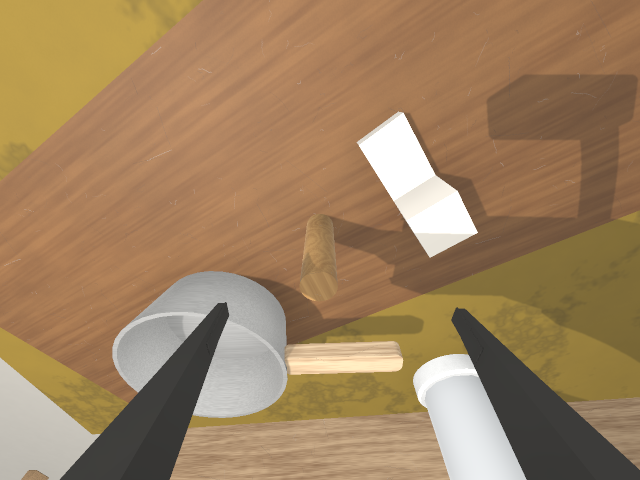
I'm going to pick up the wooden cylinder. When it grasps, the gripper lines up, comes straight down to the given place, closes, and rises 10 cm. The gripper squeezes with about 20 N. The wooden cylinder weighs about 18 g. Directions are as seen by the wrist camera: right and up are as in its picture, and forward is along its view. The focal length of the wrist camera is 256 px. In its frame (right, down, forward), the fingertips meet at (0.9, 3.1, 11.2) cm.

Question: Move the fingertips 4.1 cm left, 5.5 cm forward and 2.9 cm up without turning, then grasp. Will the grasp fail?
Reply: Yes.

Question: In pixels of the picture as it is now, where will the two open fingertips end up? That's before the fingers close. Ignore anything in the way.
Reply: (194, 241) and (346, 244)

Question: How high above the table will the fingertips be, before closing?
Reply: 5.0 cm

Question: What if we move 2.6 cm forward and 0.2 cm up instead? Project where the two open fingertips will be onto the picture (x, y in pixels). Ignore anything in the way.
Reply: (245, 292) and (427, 296)

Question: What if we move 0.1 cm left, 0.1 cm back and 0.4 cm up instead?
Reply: (225, 300) and (452, 305)

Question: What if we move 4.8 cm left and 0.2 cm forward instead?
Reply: (120, 307) and (342, 312)

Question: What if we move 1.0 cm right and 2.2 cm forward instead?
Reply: (262, 297) and (450, 301)
